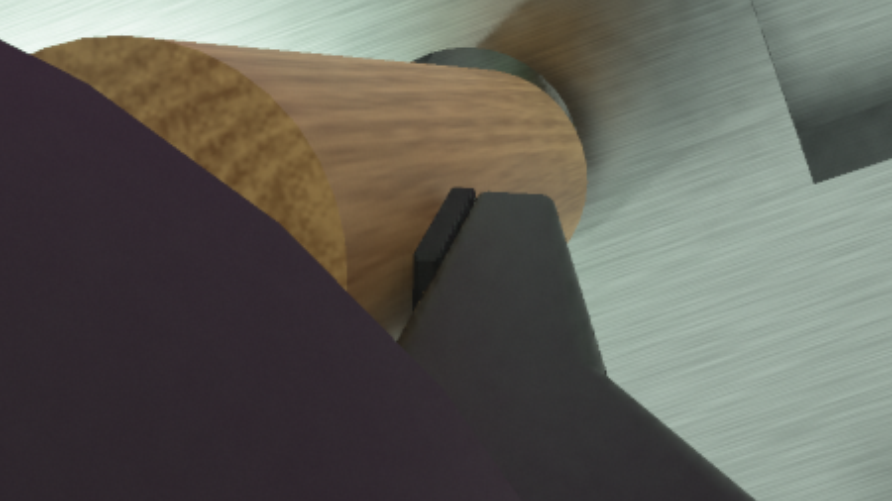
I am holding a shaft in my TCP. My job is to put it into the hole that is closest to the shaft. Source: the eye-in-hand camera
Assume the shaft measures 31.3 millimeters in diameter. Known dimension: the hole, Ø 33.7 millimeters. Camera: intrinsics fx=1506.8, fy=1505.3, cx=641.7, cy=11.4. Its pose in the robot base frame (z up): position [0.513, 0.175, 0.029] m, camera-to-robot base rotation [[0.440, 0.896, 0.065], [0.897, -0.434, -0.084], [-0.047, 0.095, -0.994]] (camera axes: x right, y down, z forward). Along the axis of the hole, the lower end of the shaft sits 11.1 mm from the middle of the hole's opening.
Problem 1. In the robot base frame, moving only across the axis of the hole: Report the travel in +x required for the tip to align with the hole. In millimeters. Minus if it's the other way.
-2.1
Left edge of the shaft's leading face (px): (369, 178)
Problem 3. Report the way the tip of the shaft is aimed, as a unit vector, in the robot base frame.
[0.16, -0.02, -0.99]
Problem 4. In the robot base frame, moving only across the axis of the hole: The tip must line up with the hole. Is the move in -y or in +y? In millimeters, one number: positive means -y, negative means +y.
2.5
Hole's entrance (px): (467, 159)
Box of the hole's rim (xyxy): [356, 47, 580, 269]
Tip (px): (477, 179)
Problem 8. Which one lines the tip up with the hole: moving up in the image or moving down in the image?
Up
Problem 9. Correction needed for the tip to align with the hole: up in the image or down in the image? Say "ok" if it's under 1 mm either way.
ok
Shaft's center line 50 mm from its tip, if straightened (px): (405, 274)
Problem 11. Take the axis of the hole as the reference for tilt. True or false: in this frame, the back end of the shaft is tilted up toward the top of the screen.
True
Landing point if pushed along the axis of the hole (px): (489, 164)
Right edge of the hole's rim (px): (580, 160)
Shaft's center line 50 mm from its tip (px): (383, 204)
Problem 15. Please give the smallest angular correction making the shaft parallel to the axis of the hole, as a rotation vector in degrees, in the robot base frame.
[1, 9, 0]
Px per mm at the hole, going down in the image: 6.6
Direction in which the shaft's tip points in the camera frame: [0.10, 0.06, 0.99]
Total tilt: 9°
